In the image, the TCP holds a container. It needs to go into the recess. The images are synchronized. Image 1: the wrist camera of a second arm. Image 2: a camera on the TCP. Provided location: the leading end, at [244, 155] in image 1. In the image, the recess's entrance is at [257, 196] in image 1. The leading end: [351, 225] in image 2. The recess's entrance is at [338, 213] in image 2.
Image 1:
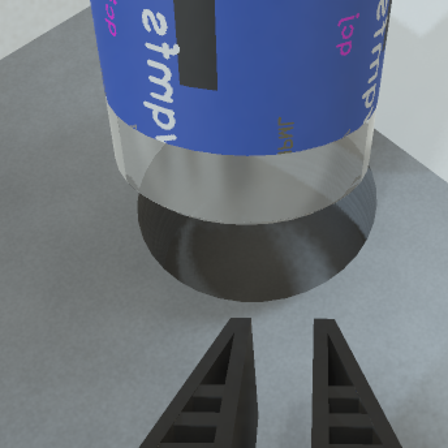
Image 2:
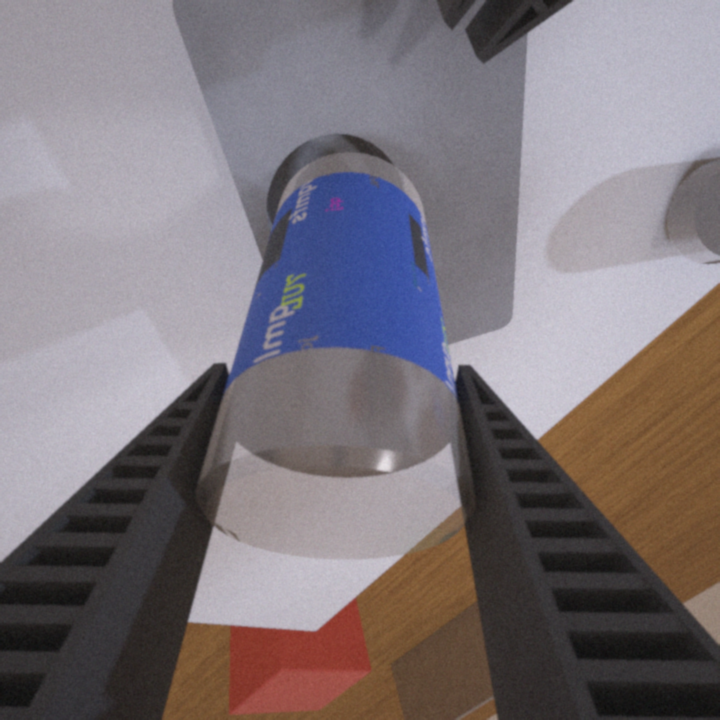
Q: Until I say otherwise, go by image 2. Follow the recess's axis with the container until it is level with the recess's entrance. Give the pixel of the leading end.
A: [342, 213]
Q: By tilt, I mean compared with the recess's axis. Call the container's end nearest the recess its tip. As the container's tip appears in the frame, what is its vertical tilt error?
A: Tip tilted up
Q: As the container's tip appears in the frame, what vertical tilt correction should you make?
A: Tip tilted down
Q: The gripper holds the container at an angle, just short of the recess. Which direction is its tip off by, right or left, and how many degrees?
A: Right, 14 degrees
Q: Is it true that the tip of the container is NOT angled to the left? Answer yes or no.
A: yes
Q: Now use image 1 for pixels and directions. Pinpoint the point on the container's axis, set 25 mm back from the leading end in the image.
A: [243, 26]
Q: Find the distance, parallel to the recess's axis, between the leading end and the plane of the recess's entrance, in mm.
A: 14.3 mm
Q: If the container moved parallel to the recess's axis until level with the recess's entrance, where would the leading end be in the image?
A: [250, 199]
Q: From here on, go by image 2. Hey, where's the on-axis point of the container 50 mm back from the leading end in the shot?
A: [346, 330]
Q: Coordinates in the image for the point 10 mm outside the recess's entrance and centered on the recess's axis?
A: [344, 221]
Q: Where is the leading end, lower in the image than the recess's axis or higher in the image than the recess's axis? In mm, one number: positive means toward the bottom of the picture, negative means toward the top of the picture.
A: 0.0
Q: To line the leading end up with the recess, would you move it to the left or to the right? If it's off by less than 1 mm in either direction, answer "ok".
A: left
